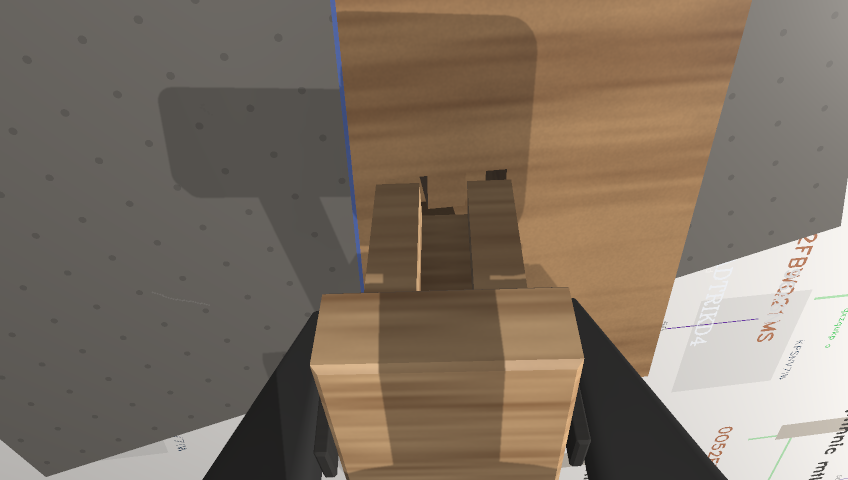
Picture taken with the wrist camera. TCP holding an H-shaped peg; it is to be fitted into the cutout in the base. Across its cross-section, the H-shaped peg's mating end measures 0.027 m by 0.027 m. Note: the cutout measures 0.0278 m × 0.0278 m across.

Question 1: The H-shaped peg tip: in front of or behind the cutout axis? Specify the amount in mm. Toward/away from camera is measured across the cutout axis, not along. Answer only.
7.2 mm in front
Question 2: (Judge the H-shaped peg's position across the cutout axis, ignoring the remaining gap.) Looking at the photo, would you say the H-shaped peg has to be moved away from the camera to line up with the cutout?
Yes
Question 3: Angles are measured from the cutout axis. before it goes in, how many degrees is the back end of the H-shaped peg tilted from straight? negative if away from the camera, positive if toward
-6°
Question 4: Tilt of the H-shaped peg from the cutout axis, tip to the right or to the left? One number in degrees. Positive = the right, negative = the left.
10
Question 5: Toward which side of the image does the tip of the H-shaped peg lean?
Right
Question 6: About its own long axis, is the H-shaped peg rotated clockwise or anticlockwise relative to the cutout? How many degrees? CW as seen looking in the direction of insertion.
3 degrees anticlockwise
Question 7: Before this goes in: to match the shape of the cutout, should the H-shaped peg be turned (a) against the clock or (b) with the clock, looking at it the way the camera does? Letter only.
b
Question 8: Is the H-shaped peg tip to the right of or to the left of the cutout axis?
left
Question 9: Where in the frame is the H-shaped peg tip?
[445, 231]
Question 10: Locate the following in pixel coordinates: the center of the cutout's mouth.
[446, 225]
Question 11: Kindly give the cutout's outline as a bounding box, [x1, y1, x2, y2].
[385, 170, 506, 275]
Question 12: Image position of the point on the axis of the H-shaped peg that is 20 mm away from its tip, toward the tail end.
[446, 302]
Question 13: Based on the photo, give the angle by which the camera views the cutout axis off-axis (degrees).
35
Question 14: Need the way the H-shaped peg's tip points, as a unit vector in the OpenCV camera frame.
[0.01, -0.69, 0.73]
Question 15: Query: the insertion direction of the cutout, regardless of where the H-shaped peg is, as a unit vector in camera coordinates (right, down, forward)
[-0.14, -0.57, 0.81]
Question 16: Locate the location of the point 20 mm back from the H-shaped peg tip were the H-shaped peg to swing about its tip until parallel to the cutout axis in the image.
[462, 290]
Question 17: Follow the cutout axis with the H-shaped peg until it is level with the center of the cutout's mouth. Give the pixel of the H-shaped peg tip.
[436, 201]
